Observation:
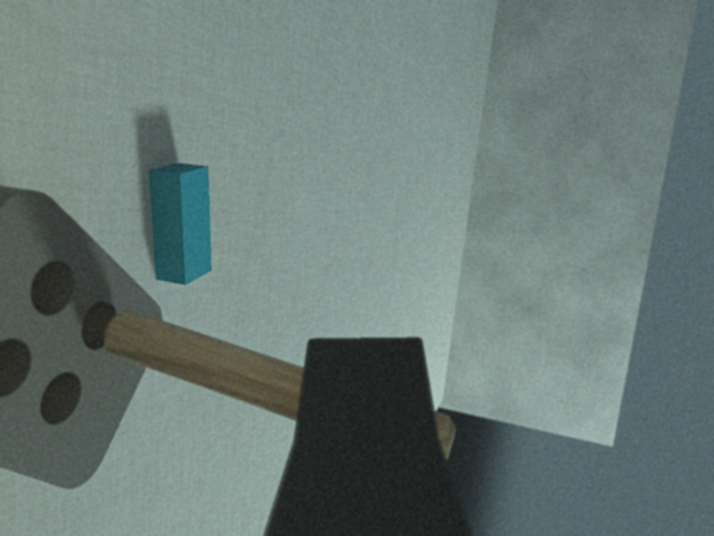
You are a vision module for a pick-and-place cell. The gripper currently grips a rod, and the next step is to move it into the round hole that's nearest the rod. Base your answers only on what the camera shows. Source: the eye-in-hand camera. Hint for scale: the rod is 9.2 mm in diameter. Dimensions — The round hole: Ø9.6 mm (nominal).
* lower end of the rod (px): (114, 329)
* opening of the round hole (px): (100, 325)
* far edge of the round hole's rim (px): (115, 328)
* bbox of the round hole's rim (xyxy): [81, 300, 117, 349]
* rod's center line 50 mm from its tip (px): (355, 412)
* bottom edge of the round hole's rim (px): (92, 349)
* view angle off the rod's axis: 56.8°
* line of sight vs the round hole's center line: 51.2°
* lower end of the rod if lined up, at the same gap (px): (109, 327)
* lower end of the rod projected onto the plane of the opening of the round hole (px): (104, 327)

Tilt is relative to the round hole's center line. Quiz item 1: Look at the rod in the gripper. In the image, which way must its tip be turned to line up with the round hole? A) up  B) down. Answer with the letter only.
B

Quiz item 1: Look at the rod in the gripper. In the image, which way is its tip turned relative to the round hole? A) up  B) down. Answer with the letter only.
A

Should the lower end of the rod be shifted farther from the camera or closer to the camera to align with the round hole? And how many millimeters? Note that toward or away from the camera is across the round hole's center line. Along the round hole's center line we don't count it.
closer, 1.5 mm

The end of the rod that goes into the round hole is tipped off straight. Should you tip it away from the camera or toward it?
away

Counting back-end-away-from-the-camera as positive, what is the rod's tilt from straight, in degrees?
4.2 degrees
